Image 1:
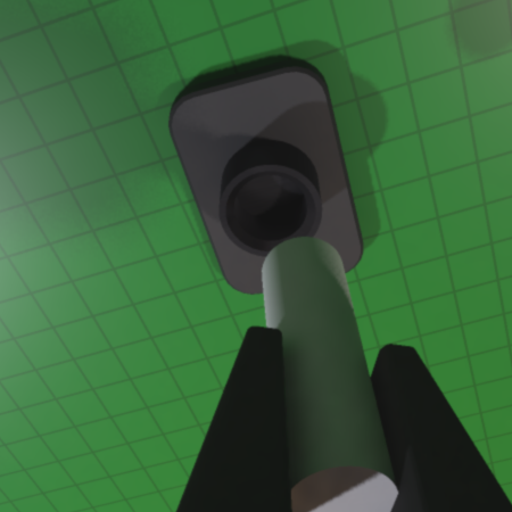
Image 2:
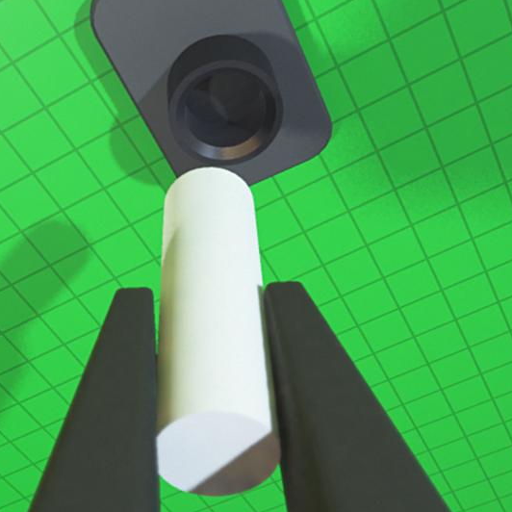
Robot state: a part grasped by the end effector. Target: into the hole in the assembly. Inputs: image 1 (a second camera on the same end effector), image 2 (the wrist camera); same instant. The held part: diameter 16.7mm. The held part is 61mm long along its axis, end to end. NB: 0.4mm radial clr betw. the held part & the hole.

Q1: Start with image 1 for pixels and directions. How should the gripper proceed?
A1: Swing the part's back end 2.7° left, pivoting on its tip. Move the part 6.3 mm left and 2.4 mm farther from the camera. Then guide it straight in.
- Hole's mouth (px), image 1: [270, 212]
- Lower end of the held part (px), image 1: [302, 272]
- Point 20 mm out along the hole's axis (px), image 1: [271, 257]
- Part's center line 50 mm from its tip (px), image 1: [332, 451]
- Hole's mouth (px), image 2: [226, 115]
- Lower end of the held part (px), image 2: [208, 206]
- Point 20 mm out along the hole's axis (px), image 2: [234, 161]
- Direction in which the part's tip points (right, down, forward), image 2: [0.01, -0.62, 0.78]
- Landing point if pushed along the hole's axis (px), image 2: [199, 132]
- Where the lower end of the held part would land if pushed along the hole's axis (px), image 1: [297, 202]

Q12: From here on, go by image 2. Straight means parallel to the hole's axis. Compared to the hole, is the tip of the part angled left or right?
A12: Right.

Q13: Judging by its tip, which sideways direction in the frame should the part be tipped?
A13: Left
